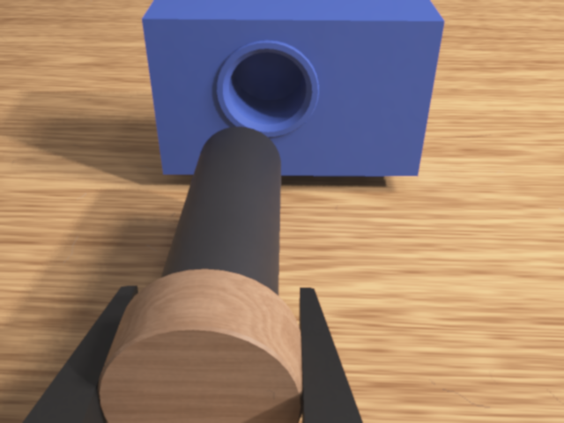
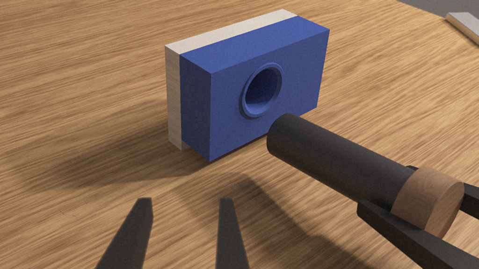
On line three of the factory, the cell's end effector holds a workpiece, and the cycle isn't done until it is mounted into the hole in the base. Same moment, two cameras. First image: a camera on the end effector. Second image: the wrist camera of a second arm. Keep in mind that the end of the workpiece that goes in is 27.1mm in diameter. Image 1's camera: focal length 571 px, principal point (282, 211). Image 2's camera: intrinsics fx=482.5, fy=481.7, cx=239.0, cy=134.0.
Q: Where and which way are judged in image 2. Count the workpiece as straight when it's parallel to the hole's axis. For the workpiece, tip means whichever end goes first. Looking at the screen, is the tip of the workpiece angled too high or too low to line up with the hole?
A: Too low
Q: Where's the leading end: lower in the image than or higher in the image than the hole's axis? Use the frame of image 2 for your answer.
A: lower
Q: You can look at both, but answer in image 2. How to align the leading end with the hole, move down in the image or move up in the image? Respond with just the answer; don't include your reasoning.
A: up
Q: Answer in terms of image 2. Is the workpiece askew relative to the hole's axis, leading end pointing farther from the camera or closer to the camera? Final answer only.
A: farther
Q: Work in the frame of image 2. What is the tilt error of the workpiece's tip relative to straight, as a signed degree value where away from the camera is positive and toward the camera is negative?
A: +4°
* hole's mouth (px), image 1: (267, 92)
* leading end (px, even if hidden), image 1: (240, 162)
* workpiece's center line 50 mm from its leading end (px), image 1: (226, 245)
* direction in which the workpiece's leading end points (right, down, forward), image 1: [0.01, -0.50, 0.86]
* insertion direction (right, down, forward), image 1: [0.01, -0.59, 0.81]
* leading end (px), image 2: (280, 133)
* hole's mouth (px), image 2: (263, 91)
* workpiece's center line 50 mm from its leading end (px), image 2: (349, 169)
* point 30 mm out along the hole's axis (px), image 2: (300, 112)
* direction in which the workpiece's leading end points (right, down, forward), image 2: [-0.67, -0.37, 0.64]
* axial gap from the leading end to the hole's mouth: 24.0 mm
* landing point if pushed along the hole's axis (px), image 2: (252, 115)
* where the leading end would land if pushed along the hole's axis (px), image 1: (244, 128)
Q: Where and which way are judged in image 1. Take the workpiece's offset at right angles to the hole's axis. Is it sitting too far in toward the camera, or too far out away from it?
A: Too far out away from it
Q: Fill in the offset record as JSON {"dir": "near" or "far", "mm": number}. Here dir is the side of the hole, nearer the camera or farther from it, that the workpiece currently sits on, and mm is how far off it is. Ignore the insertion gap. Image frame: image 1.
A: {"dir": "far", "mm": 15.1}
